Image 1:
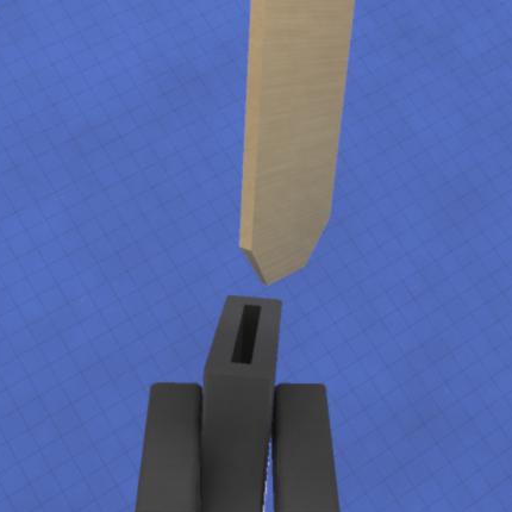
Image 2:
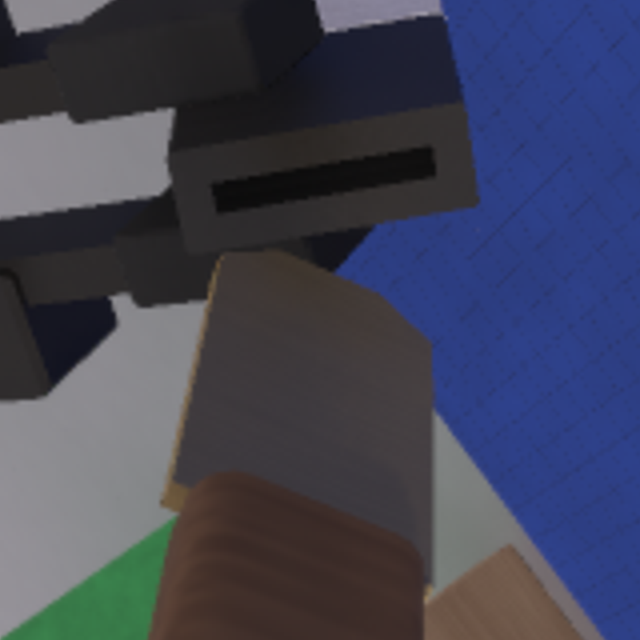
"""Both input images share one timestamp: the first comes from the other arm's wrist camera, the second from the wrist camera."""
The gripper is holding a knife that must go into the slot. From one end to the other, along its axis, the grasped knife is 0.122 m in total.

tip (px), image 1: (284, 274)
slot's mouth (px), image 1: (247, 331)
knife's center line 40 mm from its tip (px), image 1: (305, 19)
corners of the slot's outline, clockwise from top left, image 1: (244, 304), (261, 305), (251, 364), (230, 362)
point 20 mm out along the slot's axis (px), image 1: (254, 224)
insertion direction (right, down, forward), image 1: [-0.05, 0.92, 0.39]
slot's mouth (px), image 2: (323, 180)
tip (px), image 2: (327, 276)
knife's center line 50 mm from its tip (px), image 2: (300, 524)
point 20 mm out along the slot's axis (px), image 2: (326, 252)
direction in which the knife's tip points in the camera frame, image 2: [0.04, -0.52, 0.85]
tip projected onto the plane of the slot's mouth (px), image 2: (325, 233)
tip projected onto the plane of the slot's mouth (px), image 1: (278, 336)
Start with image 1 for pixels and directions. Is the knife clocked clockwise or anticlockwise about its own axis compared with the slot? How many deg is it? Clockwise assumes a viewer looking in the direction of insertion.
clockwise, 34°
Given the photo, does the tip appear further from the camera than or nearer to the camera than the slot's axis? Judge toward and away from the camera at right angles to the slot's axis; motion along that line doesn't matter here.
nearer
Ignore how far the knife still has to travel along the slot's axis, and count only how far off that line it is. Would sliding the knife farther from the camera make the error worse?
No
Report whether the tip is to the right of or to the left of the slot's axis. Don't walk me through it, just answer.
right
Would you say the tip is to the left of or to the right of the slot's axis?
right
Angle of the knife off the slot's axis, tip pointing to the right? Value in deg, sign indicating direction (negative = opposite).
0
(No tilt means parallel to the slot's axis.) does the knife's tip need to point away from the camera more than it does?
no
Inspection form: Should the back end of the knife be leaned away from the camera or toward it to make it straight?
The back end should be leaned 3° away from the camera.
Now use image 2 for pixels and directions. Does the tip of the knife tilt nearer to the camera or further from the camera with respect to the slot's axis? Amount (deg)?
0°
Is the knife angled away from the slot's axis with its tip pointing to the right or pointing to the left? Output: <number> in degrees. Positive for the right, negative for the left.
3
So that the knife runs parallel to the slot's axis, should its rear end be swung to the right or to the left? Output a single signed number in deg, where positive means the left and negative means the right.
-3
